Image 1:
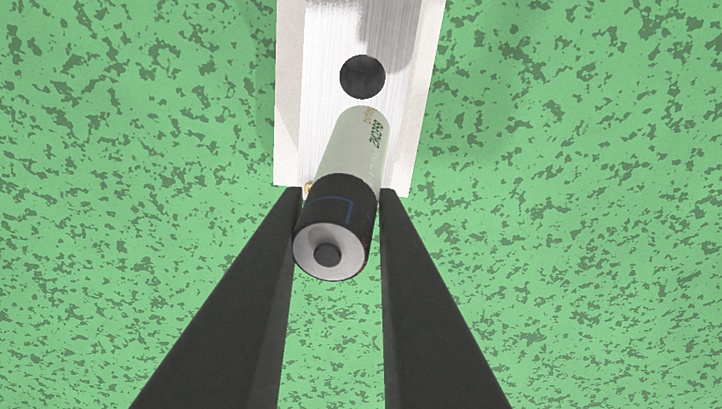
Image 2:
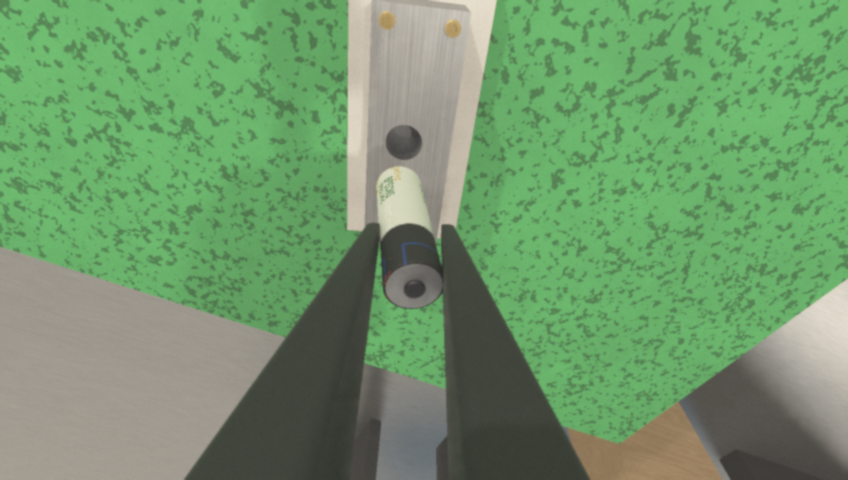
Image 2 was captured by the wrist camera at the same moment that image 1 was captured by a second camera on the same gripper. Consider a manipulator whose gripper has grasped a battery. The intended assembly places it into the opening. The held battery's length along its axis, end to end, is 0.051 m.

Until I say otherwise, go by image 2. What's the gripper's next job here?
Swing the battery's rear end 7 deg left, pivoting on its tip. Then push it straight in.
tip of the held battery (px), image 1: [362, 130]
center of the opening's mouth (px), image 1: [362, 77]
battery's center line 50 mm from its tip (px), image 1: [328, 252]
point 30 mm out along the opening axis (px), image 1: [362, 116]
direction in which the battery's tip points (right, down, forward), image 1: [0.13, -0.55, 0.82]
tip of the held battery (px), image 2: [398, 186]
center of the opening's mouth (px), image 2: [403, 142]
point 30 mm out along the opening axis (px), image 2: [399, 175]
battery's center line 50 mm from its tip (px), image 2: [414, 287]
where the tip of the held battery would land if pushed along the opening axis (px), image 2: [403, 142]
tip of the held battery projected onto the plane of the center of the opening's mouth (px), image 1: [362, 77]
